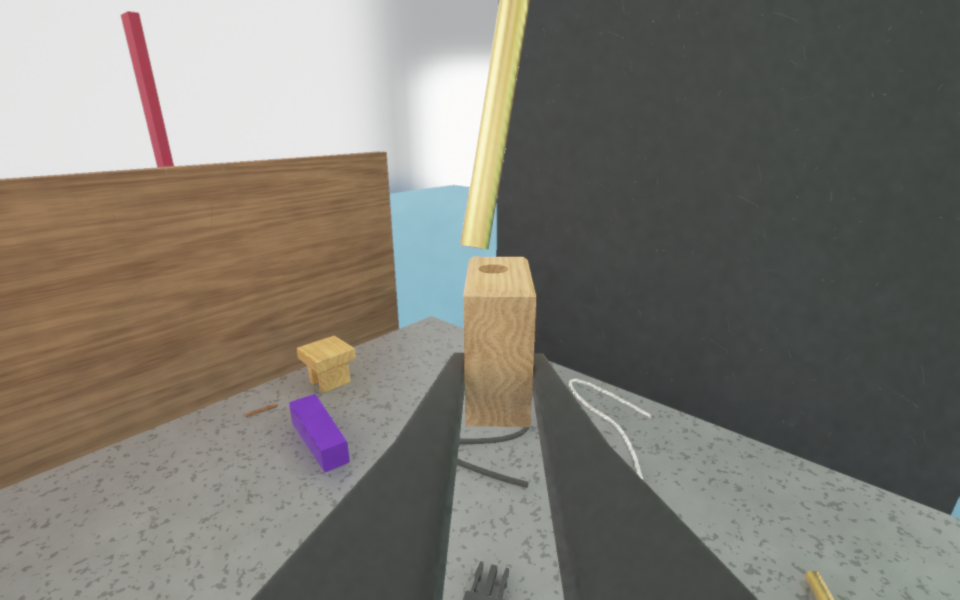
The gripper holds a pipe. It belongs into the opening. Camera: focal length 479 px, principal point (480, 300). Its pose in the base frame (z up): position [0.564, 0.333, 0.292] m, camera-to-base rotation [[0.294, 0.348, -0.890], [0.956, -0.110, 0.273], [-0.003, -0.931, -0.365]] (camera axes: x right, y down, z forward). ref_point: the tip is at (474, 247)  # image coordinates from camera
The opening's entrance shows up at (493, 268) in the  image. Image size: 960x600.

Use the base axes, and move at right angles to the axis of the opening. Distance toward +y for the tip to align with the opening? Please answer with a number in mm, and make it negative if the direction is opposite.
5.0
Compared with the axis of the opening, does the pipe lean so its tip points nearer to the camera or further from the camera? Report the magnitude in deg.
17° nearer
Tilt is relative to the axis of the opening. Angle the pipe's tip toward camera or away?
away
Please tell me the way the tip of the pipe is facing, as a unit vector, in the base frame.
[0.22, -0.24, -0.94]
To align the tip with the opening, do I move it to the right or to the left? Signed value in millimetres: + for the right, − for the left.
6.1
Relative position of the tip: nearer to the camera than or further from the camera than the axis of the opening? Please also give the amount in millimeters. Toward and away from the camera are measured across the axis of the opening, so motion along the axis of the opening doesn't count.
2.6 mm further
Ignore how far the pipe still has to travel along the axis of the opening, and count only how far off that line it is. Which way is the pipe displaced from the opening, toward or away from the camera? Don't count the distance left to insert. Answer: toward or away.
away
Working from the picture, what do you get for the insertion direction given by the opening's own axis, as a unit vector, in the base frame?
[0.00, 0.00, -1.00]
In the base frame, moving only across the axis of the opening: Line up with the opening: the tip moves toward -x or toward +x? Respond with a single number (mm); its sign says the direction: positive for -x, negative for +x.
-4.3
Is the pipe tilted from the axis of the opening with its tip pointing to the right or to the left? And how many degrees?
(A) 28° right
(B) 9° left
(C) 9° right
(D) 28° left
B
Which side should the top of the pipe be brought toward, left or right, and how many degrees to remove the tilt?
Left, 9°
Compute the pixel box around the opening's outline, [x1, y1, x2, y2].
[478, 264, 508, 273]
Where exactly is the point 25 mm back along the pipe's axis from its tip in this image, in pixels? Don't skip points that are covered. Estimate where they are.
(487, 169)
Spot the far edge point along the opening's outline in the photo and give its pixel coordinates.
(493, 264)
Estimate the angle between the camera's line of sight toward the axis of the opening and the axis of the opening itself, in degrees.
72
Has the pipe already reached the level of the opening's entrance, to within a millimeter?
no
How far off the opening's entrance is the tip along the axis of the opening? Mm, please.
6.5 mm
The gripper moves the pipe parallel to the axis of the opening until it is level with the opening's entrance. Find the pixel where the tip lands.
(474, 266)
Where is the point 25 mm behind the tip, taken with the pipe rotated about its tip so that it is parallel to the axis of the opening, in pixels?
(473, 167)
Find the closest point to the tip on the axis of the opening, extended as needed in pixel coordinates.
(493, 249)
